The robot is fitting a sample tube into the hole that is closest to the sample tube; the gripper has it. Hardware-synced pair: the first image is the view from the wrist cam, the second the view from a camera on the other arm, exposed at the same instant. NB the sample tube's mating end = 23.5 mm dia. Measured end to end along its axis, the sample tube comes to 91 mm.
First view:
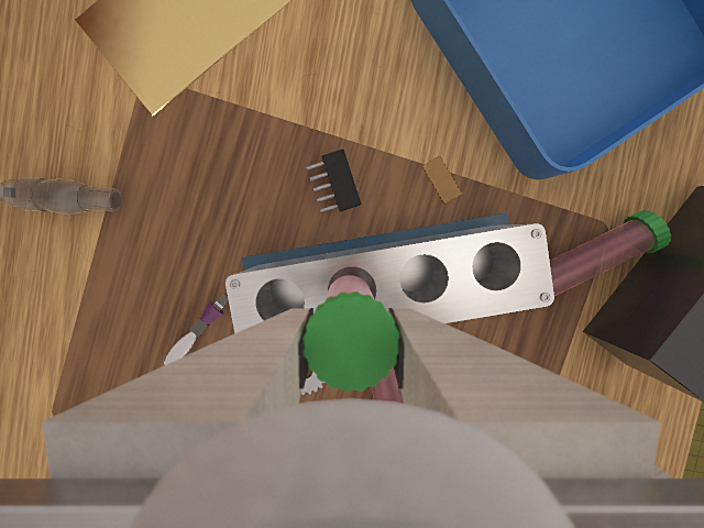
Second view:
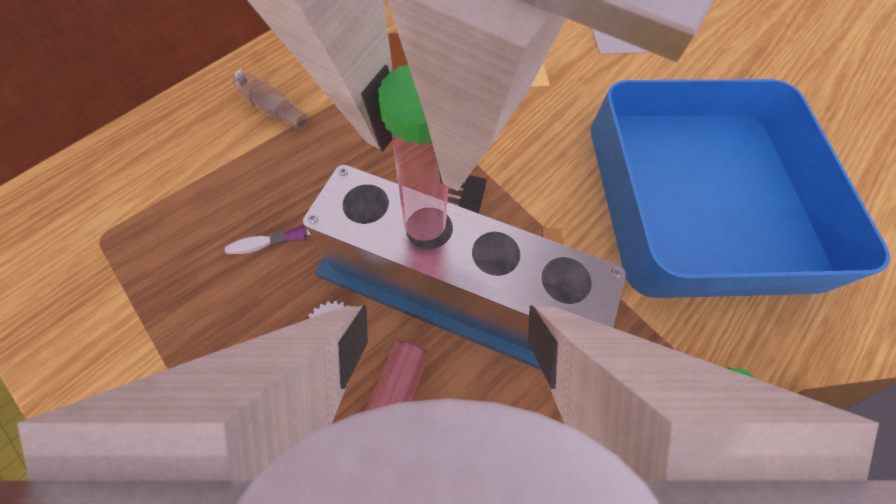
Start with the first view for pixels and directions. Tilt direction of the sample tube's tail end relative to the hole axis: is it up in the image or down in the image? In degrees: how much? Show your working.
Tip at (349, 296)
50 mm back along its center line: (350, 316)
If it were straight, that would be at (349, 317)
The difference has a component of 1.7 px up in the image
At about 2.43 px/mm, that's 1.7 / 2.43 = 0.7 mm
Its tail end leans asin(0.7 / 50) = 1° that way, so its tip points down in the image
Answer: Up, 1°
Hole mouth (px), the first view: (352, 290)
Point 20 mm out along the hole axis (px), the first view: (352, 296)
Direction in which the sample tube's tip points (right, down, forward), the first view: [-0.01, -0.05, 1.00]
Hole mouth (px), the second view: (429, 227)
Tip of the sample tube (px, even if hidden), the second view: (424, 222)
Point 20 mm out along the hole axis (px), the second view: (428, 209)
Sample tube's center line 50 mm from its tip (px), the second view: (423, 166)
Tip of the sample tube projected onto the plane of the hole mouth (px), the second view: (425, 229)
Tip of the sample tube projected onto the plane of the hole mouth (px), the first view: (349, 294)
